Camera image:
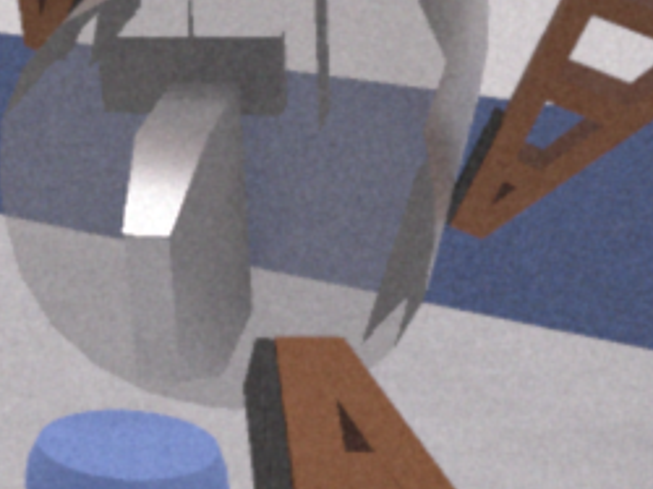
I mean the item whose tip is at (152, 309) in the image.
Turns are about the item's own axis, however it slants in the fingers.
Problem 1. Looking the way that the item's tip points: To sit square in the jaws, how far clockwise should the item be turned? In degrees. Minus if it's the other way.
-23.7

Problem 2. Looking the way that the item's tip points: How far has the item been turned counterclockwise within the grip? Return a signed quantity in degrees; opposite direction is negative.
-23.7

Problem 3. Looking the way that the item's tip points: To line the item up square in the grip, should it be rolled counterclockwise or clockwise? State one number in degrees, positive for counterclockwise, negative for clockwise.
23.7
